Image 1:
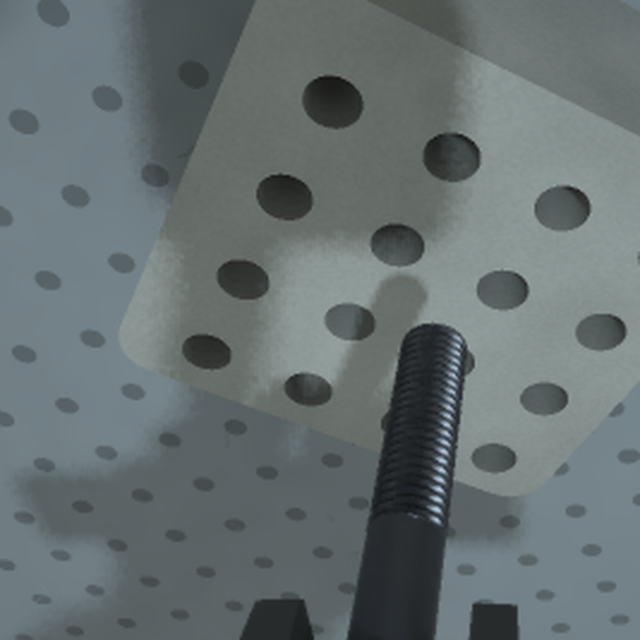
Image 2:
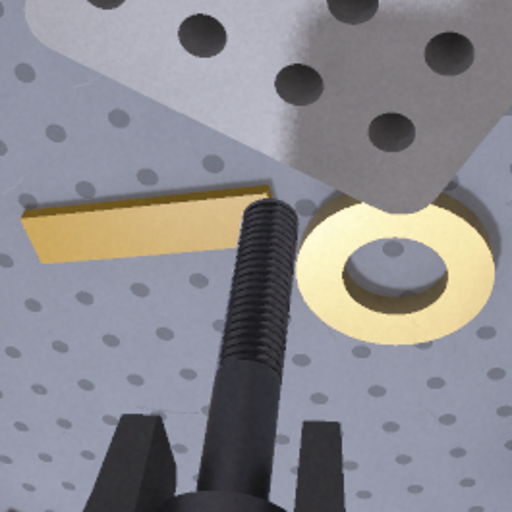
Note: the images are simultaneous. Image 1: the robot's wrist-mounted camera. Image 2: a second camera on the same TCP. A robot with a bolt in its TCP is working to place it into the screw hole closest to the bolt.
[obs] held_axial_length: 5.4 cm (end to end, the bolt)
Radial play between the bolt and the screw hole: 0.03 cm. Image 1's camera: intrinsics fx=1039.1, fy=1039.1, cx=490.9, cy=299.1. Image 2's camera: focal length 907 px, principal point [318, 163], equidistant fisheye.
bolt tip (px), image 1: [434, 346]
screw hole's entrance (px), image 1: [451, 157]
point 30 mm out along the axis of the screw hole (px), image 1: [438, 293]
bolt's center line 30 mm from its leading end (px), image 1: [404, 552]
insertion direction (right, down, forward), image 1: [0.02, -0.66, 0.75]
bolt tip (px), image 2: [270, 218]
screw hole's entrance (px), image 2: [299, 85]
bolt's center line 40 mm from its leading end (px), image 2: [236, 465]
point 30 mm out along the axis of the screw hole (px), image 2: [277, 190]
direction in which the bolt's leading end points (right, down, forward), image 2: [0.06, -0.62, 0.78]
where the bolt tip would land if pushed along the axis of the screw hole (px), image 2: [299, 78]
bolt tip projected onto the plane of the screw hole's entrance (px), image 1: [451, 164]
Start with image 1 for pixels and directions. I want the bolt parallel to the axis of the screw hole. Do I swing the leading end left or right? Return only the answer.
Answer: left
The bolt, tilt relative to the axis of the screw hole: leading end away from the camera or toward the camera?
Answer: away
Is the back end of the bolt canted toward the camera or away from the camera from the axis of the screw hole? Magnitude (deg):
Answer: toward, 3°
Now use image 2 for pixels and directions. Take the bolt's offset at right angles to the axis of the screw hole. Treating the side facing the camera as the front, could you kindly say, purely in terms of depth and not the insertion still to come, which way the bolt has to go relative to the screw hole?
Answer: Toward the back
